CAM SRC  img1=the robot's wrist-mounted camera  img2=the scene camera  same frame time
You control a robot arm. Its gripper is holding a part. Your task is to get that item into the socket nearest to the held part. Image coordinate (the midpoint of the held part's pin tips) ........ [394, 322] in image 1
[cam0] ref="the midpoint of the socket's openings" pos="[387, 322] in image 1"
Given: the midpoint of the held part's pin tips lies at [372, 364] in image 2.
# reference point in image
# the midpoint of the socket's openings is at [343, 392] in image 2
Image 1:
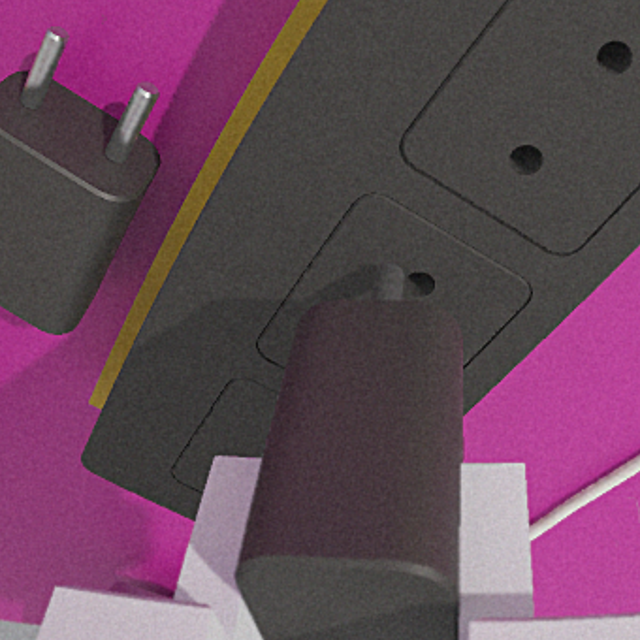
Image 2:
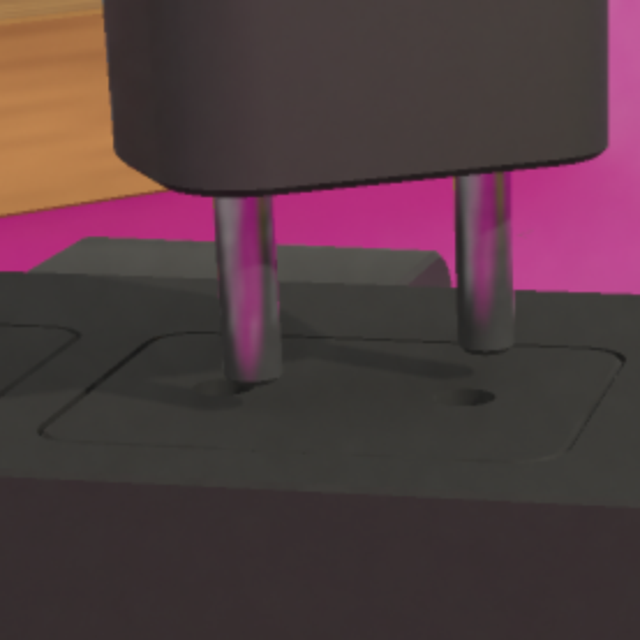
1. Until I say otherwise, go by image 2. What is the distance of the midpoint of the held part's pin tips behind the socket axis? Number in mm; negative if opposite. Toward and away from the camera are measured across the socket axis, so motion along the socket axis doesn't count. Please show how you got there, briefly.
Image 2: tip at [372, 364], socket at [343, 392]
Image 1: tip at [394, 322], socket at [387, 322]
Let g be the gap along the axis, d the offset away from image 2's camera, and s the offset to the right in image 2
s ≈ 2.3 mm
In image 2 it looks 2.0 mm out along the axis: 0.96 g + 0.27 d = 2.0
In image 1 it looks 1.0 mm across the axis (right is positive): -0.98 d + 0.19 s = 1.0
Solving: g = 2.2 mm, d = -0.6 mm
So: -0.6
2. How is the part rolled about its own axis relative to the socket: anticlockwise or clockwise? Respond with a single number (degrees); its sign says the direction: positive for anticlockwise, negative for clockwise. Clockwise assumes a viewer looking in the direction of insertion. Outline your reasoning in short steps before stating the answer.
Across its tip, its midline runs from [227, 383] to [510, 346]
Matched to the socket, that would run from [225, 358] to [521, 370]
So it's rolled about 36° anticlockwise
So: +36
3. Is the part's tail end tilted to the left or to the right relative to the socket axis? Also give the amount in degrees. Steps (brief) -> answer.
Tip at [372, 364]
20 mm back along its center line: [361, 95]
If it were straight, that would be at [361, 95]
The difference has a component of 0.0 px to the left
At about 13.72 px/mm, that's 0.0 / 13.72 = 0.0 mm
Its tail end leans asin(0.0 / 20) = 0° that way
So: 0°
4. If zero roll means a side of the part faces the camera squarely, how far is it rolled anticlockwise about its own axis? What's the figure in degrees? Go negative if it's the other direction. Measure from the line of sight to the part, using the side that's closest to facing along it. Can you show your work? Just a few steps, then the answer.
Across its tip, its midline runs from [227, 383] to [510, 346]
Square to the camera, that would run from [218, 369] to [524, 360]
So it's rolled about 21° anticlockwise
So: +21
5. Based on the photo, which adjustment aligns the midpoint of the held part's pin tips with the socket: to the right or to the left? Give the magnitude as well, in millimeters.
2.3 mm left
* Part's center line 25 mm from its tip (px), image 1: [379, 442]
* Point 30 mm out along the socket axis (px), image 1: [368, 467]
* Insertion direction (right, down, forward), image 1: [0.00, -0.59, 0.81]
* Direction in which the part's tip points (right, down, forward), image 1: [0.00, -0.59, 0.81]
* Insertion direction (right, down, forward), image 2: [0.01, 0.91, 0.42]
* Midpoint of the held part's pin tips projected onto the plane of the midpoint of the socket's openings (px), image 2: [373, 393]
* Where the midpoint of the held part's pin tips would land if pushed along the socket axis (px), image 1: [395, 313]
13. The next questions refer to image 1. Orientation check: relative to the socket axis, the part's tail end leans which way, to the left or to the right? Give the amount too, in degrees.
0°
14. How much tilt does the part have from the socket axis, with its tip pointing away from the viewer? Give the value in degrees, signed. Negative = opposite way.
0
